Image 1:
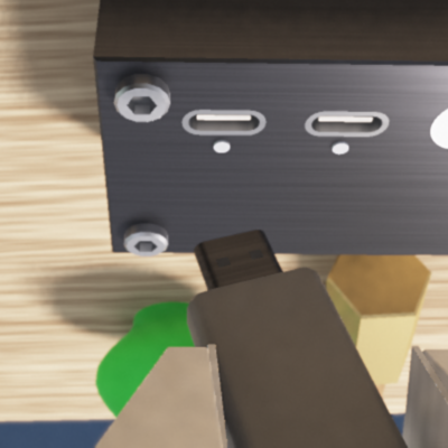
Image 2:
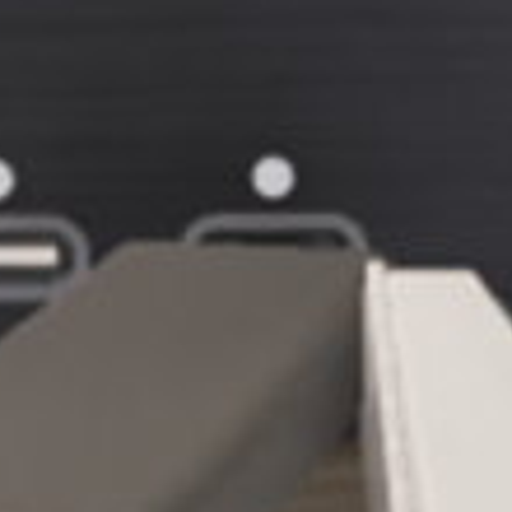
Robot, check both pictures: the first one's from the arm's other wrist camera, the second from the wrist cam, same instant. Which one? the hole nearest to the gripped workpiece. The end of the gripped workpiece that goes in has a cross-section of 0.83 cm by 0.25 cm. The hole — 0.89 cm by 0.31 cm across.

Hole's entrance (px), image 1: (224, 122)
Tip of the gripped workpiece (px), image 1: (228, 241)
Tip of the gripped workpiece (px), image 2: (290, 268)
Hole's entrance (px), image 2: (273, 256)
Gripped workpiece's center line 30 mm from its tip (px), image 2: (119, 439)
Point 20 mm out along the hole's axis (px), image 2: (291, 311)
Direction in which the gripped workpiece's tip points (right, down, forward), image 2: [0.32, -0.12, 0.94]
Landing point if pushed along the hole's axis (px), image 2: (275, 227)
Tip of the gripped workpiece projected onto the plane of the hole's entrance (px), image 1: (222, 130)

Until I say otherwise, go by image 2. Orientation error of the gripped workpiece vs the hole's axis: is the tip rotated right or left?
Right

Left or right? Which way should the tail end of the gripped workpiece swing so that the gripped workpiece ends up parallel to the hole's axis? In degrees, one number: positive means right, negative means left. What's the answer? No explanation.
16

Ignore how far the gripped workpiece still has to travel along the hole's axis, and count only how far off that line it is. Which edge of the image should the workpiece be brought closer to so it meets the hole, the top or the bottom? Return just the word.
bottom

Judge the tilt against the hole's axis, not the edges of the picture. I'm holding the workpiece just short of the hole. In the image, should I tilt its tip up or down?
Down

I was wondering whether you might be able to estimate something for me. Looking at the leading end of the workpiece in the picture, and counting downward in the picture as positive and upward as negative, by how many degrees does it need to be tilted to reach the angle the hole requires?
+6°

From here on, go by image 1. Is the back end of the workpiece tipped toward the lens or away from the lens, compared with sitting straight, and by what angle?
Toward the lens, 4°

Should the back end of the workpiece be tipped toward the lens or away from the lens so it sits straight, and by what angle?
Away from the lens, 4°
